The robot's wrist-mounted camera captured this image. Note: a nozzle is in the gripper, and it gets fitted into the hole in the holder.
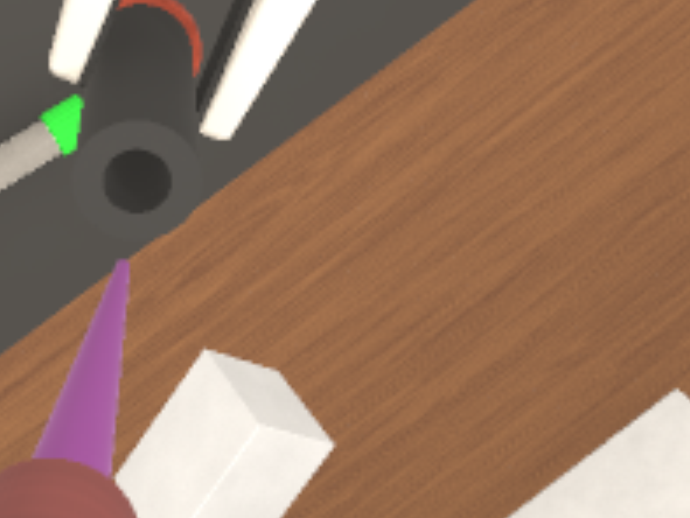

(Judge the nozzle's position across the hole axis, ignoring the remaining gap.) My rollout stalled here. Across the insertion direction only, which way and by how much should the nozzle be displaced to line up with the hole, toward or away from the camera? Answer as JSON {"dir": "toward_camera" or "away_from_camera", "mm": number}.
{"dir": "toward_camera", "mm": 4}
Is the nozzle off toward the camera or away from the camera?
away from the camera
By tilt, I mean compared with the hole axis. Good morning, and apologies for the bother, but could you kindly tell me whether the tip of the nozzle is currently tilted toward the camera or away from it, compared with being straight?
Away
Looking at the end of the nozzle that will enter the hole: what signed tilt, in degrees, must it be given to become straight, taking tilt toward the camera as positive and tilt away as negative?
2°
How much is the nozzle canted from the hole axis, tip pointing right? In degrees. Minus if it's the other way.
5
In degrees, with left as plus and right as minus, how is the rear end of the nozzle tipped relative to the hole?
+5°
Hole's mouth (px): [137, 181]
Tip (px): [123, 266]
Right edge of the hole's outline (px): [171, 182]
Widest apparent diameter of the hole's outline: 69 px
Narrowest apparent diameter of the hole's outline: 63 px
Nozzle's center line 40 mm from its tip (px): [76, 448]
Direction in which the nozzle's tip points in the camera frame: [0.09, -0.34, 0.94]
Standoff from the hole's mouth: 16 mm
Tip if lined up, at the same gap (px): [135, 233]
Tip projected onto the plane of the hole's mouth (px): [125, 211]
